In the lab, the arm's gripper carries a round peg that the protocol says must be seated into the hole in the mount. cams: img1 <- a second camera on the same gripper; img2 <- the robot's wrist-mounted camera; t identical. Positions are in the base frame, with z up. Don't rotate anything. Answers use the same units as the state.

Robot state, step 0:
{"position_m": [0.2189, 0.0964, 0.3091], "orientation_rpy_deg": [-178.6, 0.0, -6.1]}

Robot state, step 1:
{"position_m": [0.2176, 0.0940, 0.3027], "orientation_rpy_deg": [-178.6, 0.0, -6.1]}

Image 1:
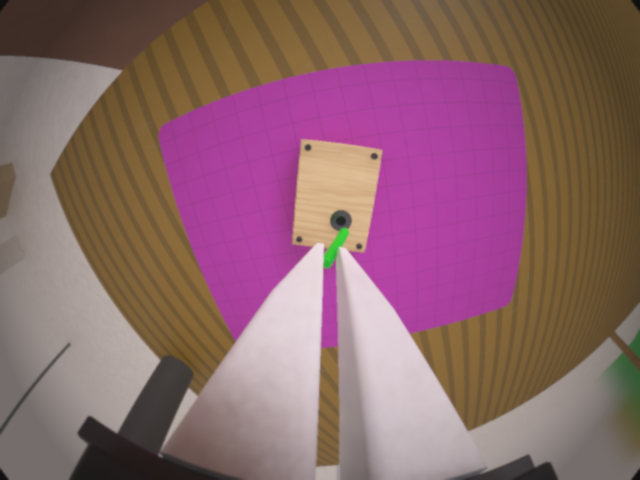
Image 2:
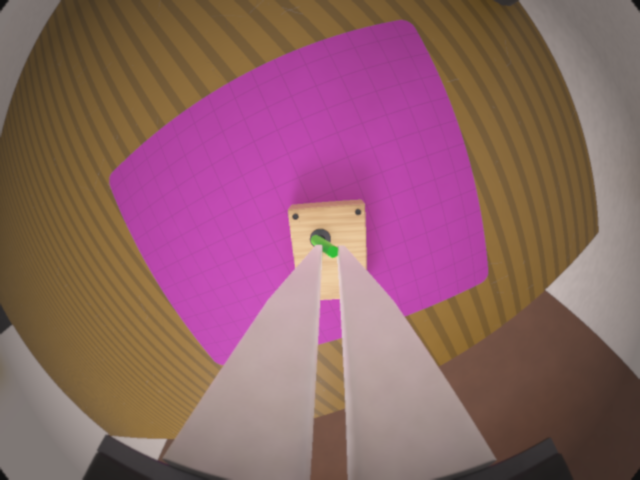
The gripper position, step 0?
[0.2189, 0.0964, 0.3091]

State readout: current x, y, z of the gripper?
[0.2176, 0.0940, 0.3027]
